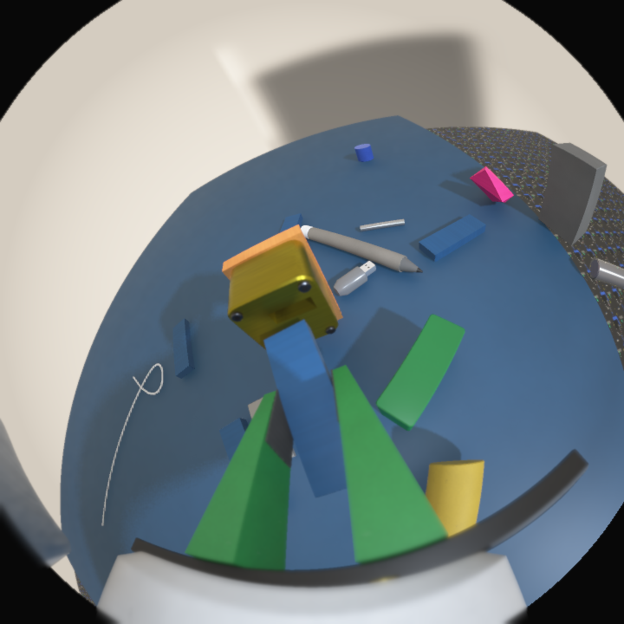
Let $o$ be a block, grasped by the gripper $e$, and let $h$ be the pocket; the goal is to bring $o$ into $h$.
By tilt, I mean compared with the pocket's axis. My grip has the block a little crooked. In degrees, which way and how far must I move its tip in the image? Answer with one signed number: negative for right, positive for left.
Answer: -8°
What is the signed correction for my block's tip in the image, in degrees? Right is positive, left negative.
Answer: 8°
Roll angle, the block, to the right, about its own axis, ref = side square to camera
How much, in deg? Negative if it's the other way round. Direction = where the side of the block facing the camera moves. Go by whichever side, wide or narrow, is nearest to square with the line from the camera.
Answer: -14
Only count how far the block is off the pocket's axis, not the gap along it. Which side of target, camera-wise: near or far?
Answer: Far.
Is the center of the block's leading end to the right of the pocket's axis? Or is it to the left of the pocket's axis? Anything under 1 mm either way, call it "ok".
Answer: left
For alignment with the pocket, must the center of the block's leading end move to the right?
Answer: yes
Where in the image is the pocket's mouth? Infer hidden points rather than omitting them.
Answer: (292, 311)
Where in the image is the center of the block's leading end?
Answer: (287, 333)
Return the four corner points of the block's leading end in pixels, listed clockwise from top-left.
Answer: (263, 339), (303, 319), (309, 327), (271, 346)
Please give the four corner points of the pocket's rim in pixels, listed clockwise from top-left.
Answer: (267, 314), (310, 296), (317, 307), (276, 324)
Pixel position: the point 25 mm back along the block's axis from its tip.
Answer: (303, 378)
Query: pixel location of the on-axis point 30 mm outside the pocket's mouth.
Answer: (303, 366)
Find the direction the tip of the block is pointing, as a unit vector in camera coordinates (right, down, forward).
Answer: [-0.33, -0.72, 0.60]
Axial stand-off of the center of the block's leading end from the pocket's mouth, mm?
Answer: 8 mm
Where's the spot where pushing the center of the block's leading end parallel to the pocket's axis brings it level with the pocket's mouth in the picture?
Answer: (285, 321)
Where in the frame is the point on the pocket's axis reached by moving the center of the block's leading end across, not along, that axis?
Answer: (295, 323)
